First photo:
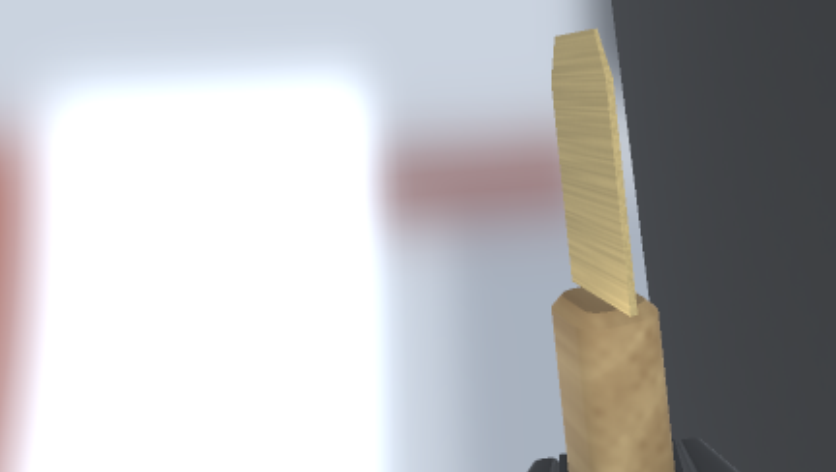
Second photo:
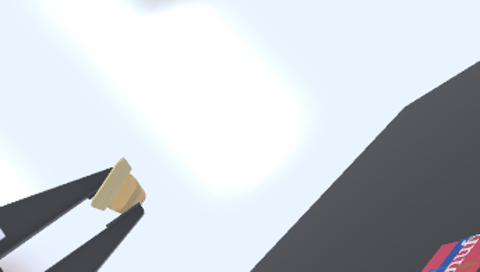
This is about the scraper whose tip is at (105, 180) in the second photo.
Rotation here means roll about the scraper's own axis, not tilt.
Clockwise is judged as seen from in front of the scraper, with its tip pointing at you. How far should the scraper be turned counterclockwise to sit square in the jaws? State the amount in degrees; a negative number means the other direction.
-21
